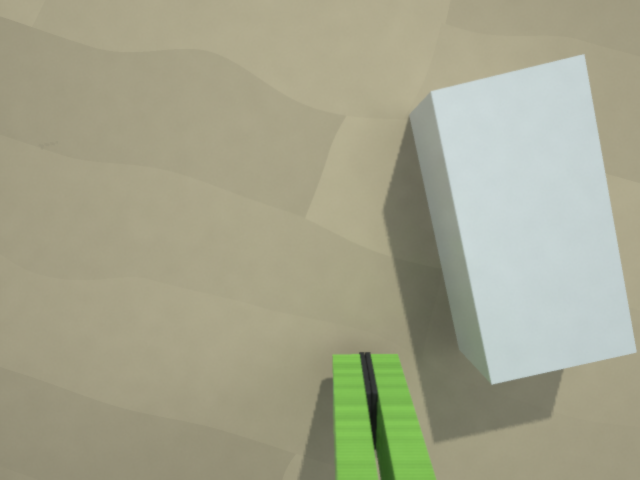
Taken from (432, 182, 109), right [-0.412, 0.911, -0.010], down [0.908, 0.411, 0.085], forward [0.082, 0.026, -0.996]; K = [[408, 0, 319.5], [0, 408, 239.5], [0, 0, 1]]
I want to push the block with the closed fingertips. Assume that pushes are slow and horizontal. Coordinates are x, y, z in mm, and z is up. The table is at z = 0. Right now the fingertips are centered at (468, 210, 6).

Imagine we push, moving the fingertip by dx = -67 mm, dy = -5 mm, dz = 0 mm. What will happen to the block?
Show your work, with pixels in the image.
The push goes from (364, 377) to (462, 129).
In the image, it goes mostly up.
The center of mass is at (512, 222). Projected to the push's height, it's at (503, 222).
The push's line passes left of the center of mass.
Pushing up, left of the center of mass, turns it clockwise.
Answer: It slides, and turns clockwise by about 20° (seen from above).
